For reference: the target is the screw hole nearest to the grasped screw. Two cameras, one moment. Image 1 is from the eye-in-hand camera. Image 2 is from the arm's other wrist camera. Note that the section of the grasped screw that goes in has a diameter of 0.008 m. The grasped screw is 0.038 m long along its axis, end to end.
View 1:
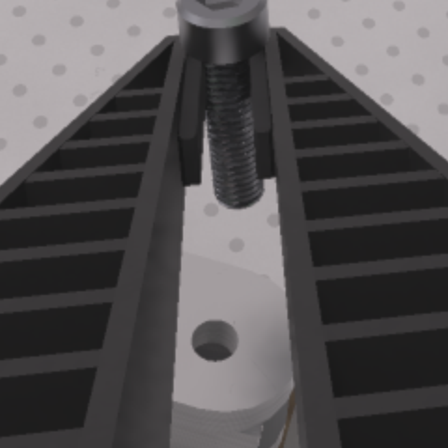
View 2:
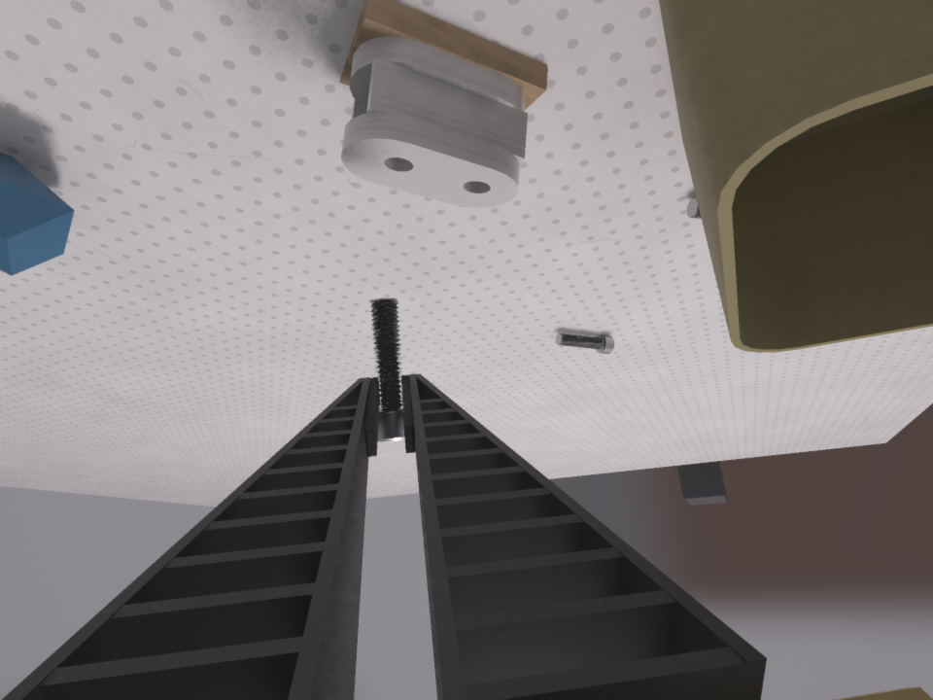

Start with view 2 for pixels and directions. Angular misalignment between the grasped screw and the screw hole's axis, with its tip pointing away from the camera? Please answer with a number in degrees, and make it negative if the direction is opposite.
-4
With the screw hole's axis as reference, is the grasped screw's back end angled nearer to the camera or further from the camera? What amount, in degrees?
4° further
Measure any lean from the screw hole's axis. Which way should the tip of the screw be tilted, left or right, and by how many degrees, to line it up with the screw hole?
Right, 10 degrees
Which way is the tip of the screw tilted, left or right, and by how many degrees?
Left, 10 degrees
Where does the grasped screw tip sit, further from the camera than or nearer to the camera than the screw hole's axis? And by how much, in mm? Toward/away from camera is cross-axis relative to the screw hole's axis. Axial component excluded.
1.3 mm further
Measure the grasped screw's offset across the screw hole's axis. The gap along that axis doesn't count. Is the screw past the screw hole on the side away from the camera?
Yes
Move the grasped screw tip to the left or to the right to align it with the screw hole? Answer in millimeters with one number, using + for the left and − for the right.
-0.2
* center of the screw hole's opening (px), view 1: x=215, y=340
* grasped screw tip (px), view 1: x=239, y=192
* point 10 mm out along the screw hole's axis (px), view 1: x=220, y=307
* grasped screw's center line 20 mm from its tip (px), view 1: x=230, y=96
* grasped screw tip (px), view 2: x=383, y=299
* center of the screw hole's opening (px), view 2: x=398, y=164
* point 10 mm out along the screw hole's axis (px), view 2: x=395, y=198
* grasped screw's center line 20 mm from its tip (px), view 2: x=389, y=372
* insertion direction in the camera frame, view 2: [0.08, -0.99, 0.14]
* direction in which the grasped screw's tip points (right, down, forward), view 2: [-0.08, -1.00, 0.05]
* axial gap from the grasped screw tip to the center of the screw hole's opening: 39.0 mm
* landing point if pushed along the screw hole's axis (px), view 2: x=398, y=166
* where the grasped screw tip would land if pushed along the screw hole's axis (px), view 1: x=216, y=333
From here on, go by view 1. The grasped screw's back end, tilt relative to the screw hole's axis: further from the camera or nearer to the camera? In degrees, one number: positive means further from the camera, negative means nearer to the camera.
3
